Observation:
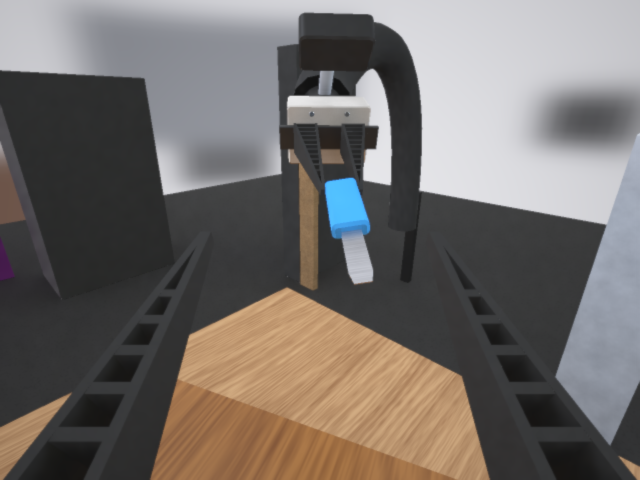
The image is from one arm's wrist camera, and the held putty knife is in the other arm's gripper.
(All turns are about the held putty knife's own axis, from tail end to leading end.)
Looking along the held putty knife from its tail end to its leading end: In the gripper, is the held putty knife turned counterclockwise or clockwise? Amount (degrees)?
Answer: 9° clockwise
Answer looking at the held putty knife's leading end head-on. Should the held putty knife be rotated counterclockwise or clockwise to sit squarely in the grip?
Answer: clockwise
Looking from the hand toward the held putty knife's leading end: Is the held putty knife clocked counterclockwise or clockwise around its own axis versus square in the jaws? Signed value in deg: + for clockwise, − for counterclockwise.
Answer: 9
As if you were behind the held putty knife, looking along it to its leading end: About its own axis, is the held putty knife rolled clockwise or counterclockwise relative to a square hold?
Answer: clockwise
